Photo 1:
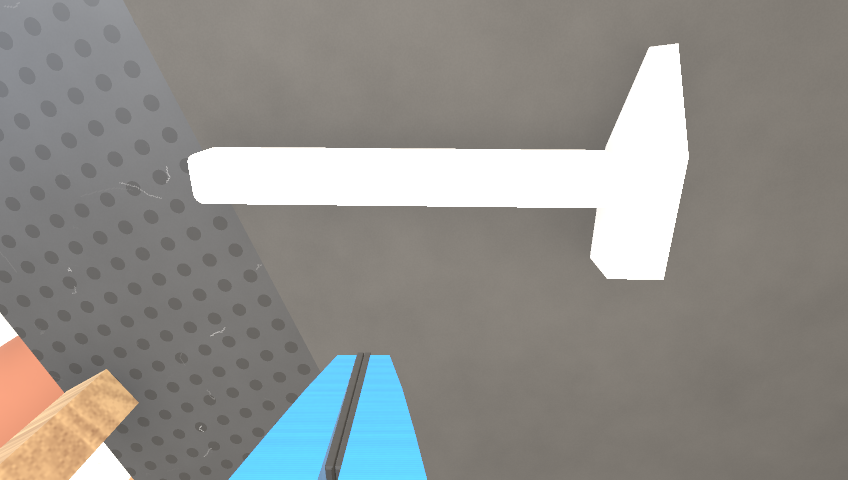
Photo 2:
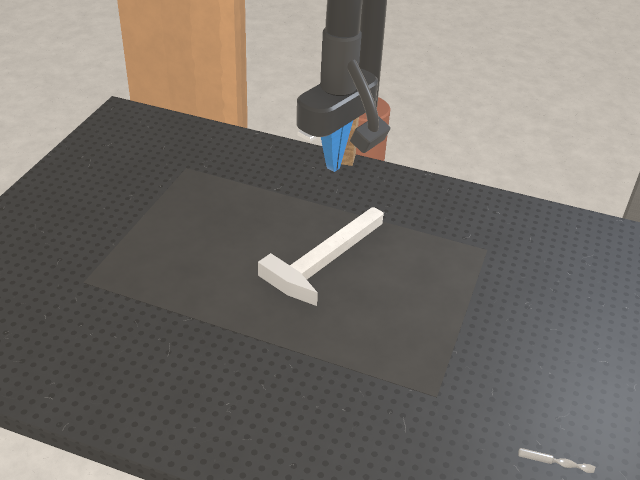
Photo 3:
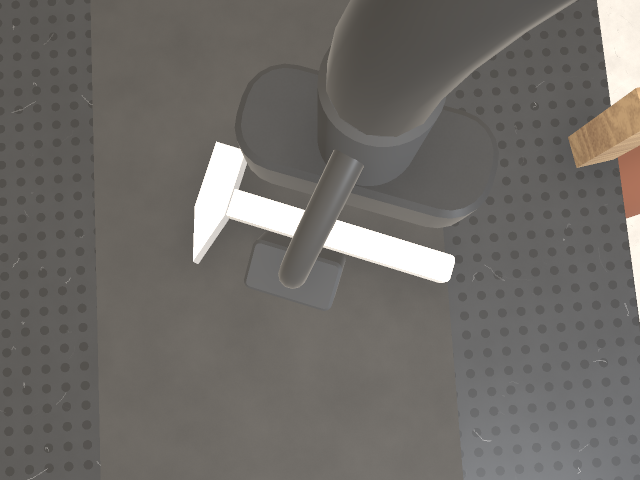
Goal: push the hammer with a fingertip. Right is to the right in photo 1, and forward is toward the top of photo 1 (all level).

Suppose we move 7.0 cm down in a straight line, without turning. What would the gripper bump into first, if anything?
Nothing
